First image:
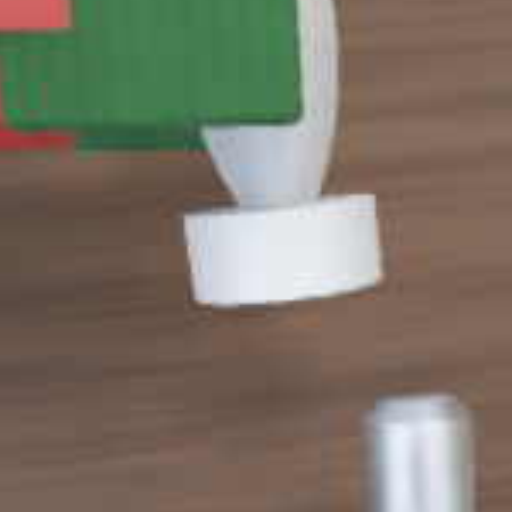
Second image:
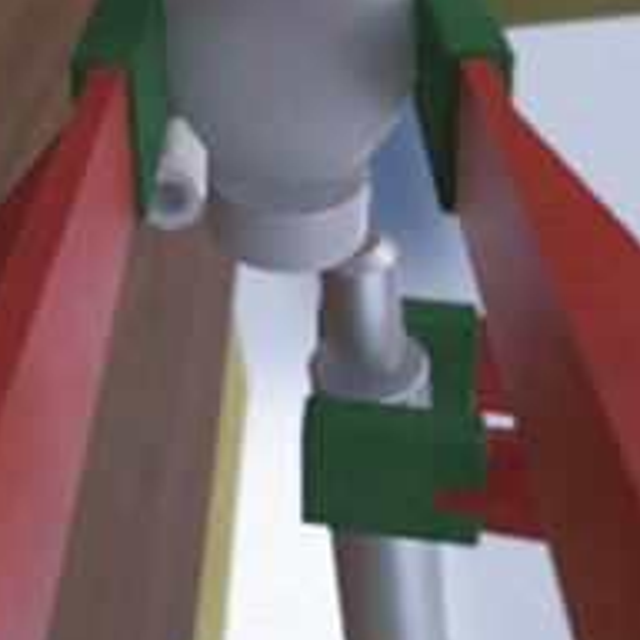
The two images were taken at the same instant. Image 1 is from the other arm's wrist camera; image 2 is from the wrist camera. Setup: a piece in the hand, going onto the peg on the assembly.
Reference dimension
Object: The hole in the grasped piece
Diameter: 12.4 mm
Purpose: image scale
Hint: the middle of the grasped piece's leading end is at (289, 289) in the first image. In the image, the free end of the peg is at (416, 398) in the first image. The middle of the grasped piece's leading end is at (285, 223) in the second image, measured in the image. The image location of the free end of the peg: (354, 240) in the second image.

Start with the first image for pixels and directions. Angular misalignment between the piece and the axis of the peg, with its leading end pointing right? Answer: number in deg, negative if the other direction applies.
3
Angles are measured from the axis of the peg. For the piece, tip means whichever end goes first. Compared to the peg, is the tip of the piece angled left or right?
Right.
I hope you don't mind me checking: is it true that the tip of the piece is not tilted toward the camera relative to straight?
Yes
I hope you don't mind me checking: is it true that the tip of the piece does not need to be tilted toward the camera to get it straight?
No
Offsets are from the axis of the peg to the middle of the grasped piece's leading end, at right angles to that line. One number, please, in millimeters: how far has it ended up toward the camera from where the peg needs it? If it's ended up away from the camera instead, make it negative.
-8.2 mm
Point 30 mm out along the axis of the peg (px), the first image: (406, 112)
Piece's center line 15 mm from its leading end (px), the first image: (272, 152)
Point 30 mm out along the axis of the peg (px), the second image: (336, 60)
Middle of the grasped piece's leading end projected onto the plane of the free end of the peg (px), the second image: (295, 299)
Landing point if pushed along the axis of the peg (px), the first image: (296, 398)
